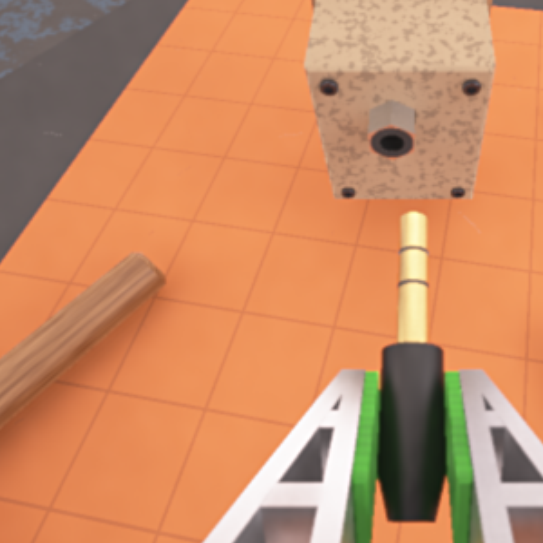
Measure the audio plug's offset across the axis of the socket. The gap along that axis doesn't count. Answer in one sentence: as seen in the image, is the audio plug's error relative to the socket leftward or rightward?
Its error is rightward.
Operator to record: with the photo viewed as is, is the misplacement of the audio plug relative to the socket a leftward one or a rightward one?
Rightward
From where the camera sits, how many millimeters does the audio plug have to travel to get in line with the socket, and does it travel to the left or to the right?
5.4 mm, to the left
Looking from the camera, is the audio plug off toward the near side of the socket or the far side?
Near side
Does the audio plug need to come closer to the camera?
No.
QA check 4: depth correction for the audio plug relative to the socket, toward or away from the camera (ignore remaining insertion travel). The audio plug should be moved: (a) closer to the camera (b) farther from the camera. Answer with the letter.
b
